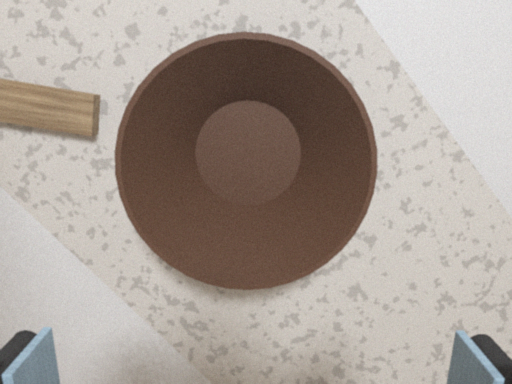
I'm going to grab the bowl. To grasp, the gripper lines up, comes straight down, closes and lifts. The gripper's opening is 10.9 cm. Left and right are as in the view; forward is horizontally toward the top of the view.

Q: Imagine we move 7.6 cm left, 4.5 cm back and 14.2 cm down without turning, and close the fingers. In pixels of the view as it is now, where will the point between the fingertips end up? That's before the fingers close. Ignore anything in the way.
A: (141, 271)

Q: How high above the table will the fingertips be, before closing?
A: 5.2 cm

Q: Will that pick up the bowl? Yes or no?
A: No

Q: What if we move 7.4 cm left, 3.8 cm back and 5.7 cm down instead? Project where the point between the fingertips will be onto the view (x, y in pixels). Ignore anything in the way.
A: (88, 344)

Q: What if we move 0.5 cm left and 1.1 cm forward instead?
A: (233, 328)

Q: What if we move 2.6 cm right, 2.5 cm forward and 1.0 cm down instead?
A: (343, 263)

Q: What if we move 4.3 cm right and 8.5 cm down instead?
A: (342, 241)
